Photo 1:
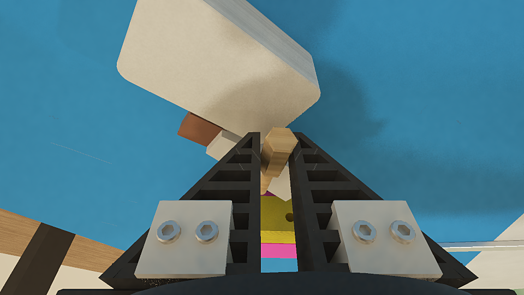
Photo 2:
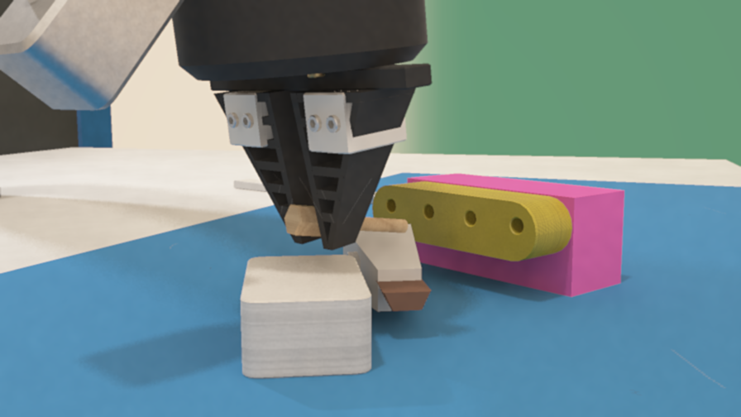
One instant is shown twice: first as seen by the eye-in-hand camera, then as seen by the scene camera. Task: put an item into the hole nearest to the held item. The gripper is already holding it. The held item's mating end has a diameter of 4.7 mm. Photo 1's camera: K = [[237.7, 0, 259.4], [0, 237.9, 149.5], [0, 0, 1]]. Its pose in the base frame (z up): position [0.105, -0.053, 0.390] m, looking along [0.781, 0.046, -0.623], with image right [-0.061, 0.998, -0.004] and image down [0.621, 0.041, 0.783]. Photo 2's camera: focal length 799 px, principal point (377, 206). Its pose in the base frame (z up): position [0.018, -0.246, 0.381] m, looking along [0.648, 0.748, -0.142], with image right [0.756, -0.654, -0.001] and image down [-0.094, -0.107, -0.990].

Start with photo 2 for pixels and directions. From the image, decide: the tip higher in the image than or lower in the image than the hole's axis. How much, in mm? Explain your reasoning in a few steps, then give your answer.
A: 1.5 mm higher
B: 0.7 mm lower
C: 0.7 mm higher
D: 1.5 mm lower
Tip at (403, 226), hole at (469, 218)
Gap along the axis ≈ 30.1 mm
Pushed straight in, it lands at (463, 217)
Its miss has a component of 2.0 px up in the image
Scale that way ≈ 2.72 px/mm
Offset = 2.0 / 2.72 = 0.7 mm
Answer: C
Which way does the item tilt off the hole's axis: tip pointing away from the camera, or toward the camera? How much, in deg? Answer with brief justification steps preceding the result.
Tip at (403, 226)
30 mm back along its center line: (331, 222)
If it were straight, that would be at (335, 236)
The difference has a component of 2.3 px away from the camera
At about 1.87 px/mm, that's 2.3 / 1.87 = 1.2 mm
Its rear end leans asin(1.2 / 30) = 2° that way, so its tip points toward the camera
Answer: toward, 2°
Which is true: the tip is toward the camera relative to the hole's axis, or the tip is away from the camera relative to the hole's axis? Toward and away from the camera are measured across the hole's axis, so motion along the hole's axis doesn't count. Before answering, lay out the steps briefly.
Photo 2: tip at (403, 226), hole at (469, 218)
Photo 1: tip at (261, 190), hole at (252, 215)
Let g be the gap along the axis, d the offset away from photo 2's camera, and s the offset downward in photo 2
s ≈ -0.7 mm
In photo 2 it looks 22.9 mm out along the axis: 0.68 g + 0.73 d = 22.9
In photo 1 it looks 3.3 mm across the axis (right is positive): 0.96 d - 0.29 s = 3.3
Solving: g = 30.2 mm, d = 3.2 mm
Answer: away
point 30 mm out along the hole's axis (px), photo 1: (254, 189)
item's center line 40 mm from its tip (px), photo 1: (278, 146)
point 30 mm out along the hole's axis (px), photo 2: (410, 227)
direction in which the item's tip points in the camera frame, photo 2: [0.80, 0.06, 0.60]
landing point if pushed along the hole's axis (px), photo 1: (257, 216)
